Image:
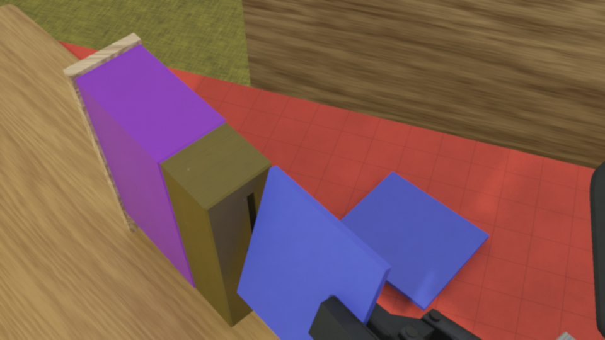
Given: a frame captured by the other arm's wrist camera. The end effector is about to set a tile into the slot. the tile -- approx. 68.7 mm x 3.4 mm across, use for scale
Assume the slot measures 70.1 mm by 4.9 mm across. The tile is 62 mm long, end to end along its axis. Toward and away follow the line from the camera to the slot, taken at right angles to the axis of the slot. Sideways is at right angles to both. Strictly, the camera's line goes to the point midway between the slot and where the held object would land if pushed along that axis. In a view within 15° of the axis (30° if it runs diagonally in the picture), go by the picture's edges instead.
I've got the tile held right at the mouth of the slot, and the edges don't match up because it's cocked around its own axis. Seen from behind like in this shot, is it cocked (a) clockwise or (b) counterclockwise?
a
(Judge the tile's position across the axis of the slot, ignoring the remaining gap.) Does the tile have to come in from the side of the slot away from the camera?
No
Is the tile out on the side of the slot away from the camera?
No
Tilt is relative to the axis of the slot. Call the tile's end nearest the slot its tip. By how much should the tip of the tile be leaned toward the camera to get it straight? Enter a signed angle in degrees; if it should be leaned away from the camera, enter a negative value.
3°
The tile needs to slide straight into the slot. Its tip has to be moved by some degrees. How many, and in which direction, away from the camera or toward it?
3 degrees, toward the camera.
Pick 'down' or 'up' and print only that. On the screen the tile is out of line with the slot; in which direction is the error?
up
